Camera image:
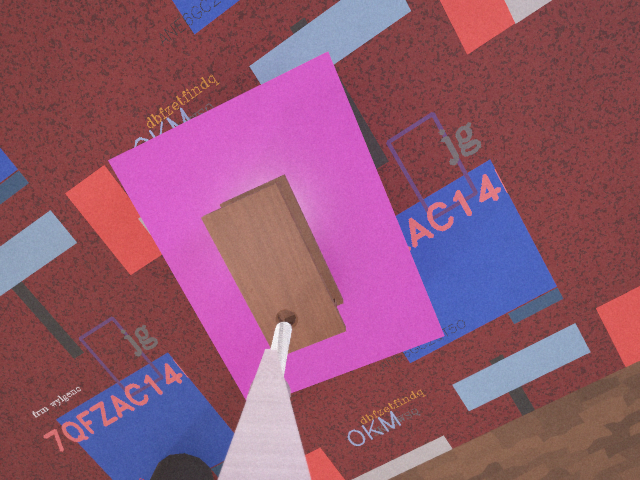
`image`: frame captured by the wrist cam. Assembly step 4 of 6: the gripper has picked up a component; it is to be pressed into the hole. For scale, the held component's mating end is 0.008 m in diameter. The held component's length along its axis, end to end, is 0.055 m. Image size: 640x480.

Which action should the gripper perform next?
It's lined up and straight, so push it straight in.

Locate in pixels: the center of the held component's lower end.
[283, 328]

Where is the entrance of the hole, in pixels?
[286, 319]

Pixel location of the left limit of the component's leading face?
[276, 326]

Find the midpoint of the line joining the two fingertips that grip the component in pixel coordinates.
[267, 383]

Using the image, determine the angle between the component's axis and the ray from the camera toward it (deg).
29

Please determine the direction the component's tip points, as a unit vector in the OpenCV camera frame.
[0.03, -0.26, 0.96]

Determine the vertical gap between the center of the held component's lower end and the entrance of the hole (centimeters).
0.94

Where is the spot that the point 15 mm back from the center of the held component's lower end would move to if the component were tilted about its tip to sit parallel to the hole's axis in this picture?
[280, 344]

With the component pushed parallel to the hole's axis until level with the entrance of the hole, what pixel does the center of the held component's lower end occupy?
[285, 319]

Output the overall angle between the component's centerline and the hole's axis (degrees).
0
